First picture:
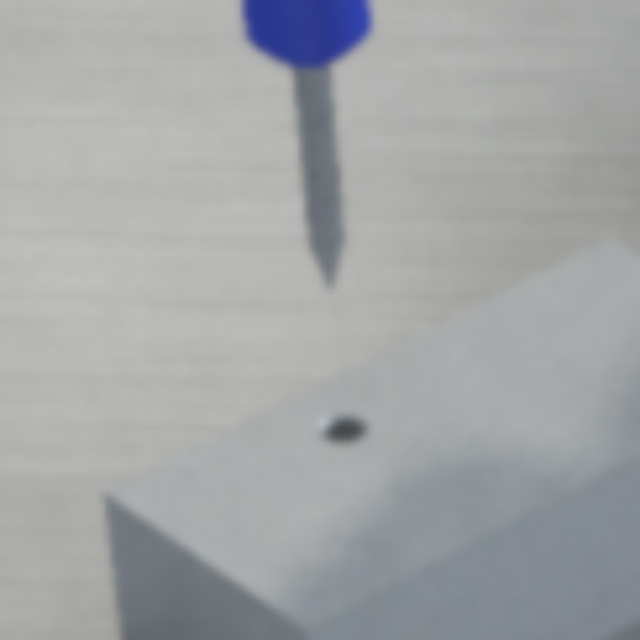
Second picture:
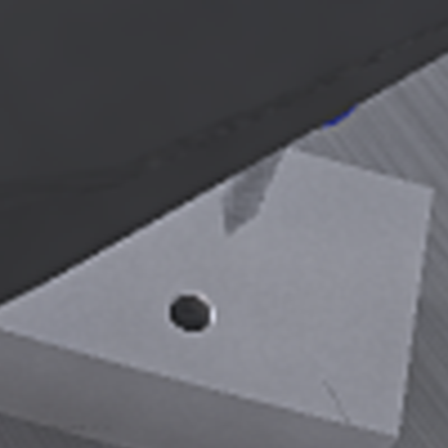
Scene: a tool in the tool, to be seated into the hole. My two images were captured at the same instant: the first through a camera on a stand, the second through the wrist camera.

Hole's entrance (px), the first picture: [343, 428]
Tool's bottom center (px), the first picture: [330, 289]
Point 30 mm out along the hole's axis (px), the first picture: [321, 158]
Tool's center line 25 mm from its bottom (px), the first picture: [310, 55]
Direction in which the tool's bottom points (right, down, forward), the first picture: [0.01, 0.79, 0.62]
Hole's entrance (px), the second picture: [191, 312]
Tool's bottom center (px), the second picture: [228, 232]
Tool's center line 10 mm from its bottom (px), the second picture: [250, 179]
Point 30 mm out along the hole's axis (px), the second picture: [253, 158]
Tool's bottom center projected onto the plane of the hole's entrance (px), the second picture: [196, 309]
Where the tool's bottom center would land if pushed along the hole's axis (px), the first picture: [342, 432]
